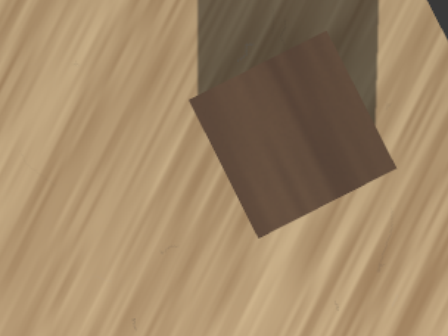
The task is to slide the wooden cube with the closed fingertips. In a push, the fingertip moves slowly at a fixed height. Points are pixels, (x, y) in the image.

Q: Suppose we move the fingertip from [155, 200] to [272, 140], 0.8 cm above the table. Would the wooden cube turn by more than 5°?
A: No
